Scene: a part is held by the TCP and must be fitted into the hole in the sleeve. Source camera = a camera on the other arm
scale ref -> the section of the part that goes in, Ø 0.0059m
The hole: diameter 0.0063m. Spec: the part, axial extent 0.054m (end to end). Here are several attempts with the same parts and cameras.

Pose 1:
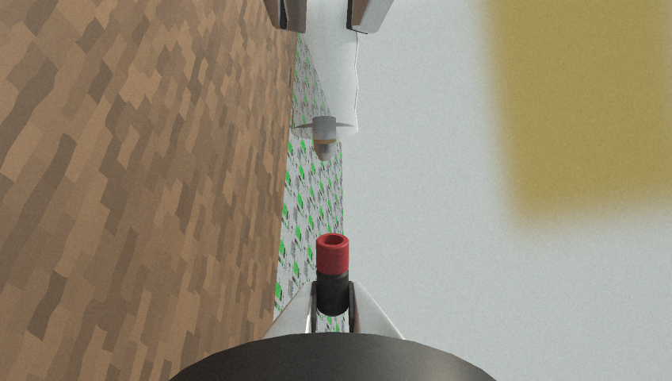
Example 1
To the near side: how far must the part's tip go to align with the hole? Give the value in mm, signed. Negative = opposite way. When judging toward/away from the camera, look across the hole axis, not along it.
-3.0
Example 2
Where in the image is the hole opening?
(332, 239)
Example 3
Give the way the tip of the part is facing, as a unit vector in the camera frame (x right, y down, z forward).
[0.02, 0.92, 0.39]

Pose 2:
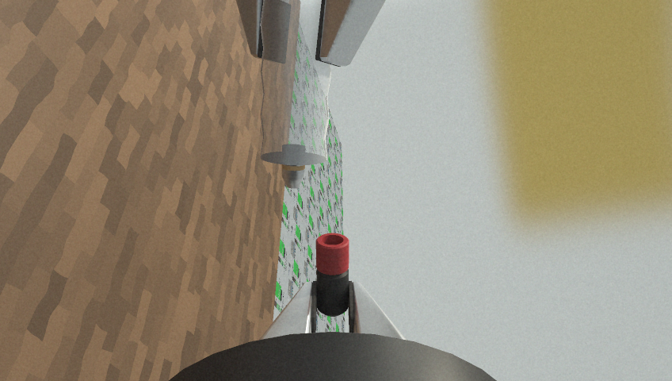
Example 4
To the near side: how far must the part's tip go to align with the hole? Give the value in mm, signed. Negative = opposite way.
-5.3
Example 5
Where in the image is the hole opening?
(332, 239)
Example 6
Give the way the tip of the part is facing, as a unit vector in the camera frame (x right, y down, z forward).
[-0.05, 0.96, 0.28]

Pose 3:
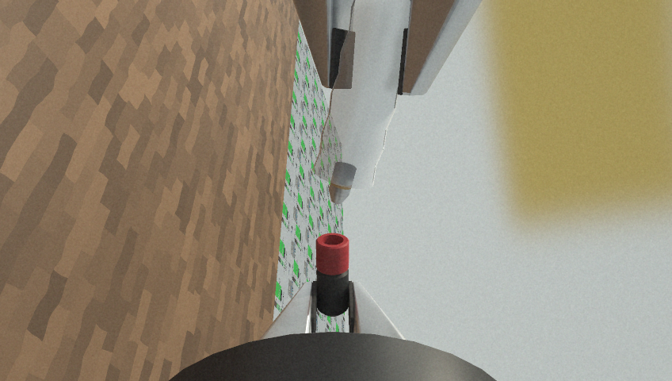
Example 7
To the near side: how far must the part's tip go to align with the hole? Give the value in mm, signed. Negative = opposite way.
0.4
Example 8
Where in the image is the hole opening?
(332, 239)
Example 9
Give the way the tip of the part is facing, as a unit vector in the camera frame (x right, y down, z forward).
[-0.24, 0.91, 0.34]

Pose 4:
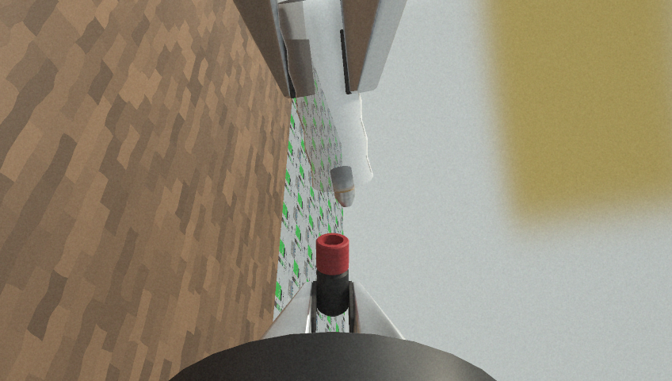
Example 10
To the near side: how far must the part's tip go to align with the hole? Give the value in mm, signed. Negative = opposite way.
2.1
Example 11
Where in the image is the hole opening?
(332, 239)
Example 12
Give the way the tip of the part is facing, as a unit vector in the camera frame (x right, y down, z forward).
[0.18, 0.92, 0.36]

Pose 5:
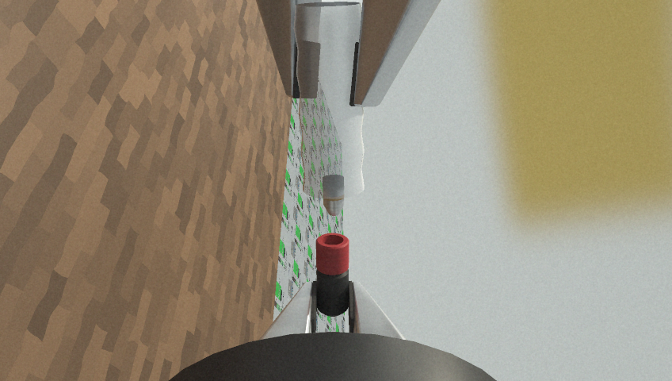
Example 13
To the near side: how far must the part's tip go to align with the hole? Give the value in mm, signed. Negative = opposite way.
1.1
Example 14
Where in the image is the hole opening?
(332, 239)
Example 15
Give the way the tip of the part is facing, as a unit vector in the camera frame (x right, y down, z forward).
[0.03, 0.94, 0.34]

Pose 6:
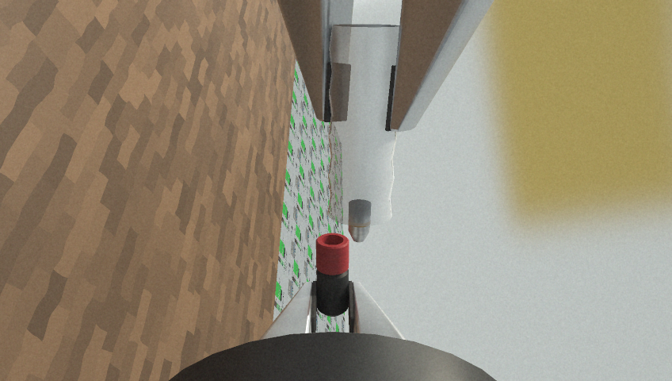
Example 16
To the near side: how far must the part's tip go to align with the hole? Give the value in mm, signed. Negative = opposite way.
-5.6
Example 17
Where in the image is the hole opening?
(332, 239)
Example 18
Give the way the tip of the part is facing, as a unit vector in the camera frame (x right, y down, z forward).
[-0.01, 0.95, 0.32]

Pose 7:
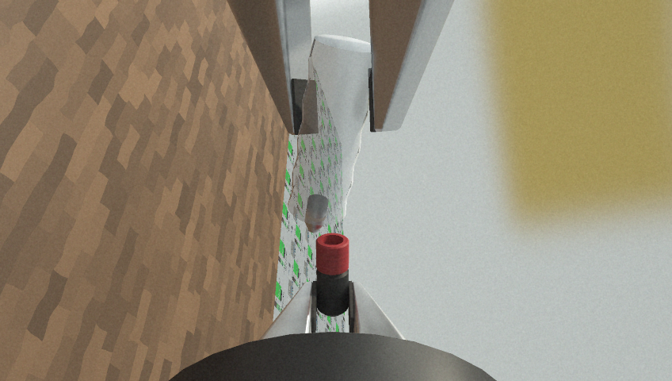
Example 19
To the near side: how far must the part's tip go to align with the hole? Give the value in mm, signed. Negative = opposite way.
5.7
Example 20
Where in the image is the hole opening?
(332, 239)
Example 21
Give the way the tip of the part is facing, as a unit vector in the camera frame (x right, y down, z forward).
[-0.17, 0.85, 0.49]
